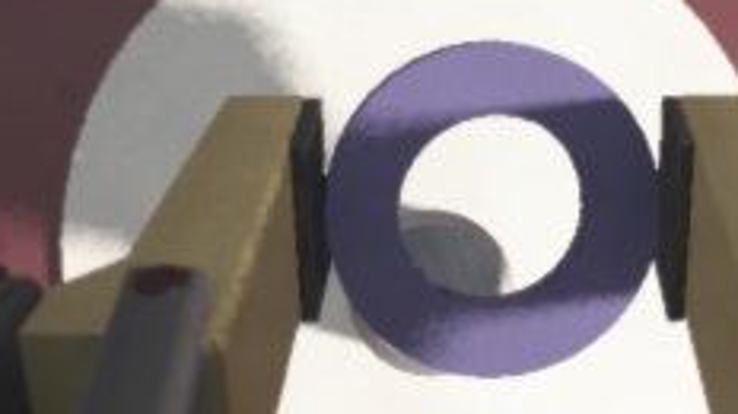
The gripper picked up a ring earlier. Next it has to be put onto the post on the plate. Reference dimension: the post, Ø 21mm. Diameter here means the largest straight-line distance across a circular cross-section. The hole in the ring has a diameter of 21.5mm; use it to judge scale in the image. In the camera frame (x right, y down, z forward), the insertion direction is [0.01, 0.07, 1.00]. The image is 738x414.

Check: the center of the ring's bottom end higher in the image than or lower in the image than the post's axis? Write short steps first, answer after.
Leading end at (488, 204), post at (430, 293)
Gap along the axis ≈ 12.0 mm
Pushed straight on, it lands at (487, 208)
Its miss has a component of 85.3 px up in the image
Scale that way ≈ 8.11 px/mm
Offset = 85.3 / 8.11 = 10.5 mm
Answer: higher
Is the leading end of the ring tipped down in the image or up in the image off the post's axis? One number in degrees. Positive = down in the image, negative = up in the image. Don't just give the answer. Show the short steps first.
Leading end at (488, 204)
10 mm back along its center line: (500, 218)
If it were straight, that would be at (488, 200)
The difference has a component of 18.0 px down in the image
At about 9.28 px/mm, that's 18.0 / 9.28 = 1.9 mm
Its rear end leans asin(1.9 / 10) = 11° that way, so its leading end points up in the image
Answer: -11
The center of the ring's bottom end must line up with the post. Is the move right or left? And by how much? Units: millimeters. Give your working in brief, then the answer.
Leading end at (488, 204), post at (430, 293)
Gap along the axis ≈ 12.0 mm
Pushed straight on, it lands at (487, 208)
Its miss has a component of 57.4 px right
Scale that way ≈ 8.11 px/mm
Offset = 57.4 / 8.11 = 7.1 mm
Answer: left, 7.1 mm
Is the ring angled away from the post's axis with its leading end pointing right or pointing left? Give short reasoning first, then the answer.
Leading end at (488, 204)
10 mm back along its center line: (500, 218)
If it were straight, that would be at (488, 200)
The difference has a component of 12.2 px right
At about 9.28 px/mm, that's 12.2 / 9.28 = 1.3 mm
Its rear end leans asin(1.3 / 10) = 7° that way, so its leading end points left
Answer: left
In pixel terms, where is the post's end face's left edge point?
(361, 293)
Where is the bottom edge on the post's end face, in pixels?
(430, 362)
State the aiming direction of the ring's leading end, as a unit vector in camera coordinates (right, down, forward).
[-0.12, -0.12, 0.98]
